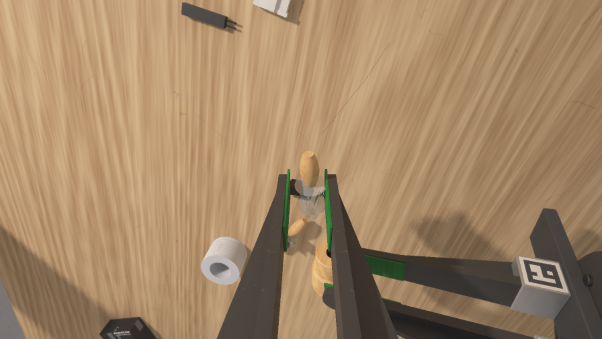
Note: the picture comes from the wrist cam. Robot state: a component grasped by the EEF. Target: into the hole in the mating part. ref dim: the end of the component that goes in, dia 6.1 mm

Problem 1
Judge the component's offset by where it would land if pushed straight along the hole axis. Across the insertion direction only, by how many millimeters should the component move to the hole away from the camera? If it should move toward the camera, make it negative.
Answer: -12 mm
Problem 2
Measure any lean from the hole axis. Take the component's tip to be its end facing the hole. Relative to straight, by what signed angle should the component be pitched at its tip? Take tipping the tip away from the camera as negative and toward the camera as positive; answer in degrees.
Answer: +4°
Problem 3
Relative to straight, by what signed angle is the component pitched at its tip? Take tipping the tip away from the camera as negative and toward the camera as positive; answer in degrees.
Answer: -4°
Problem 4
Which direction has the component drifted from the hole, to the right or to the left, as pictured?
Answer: It has drifted to the left.
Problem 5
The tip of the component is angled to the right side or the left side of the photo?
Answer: It is angled to the right side.
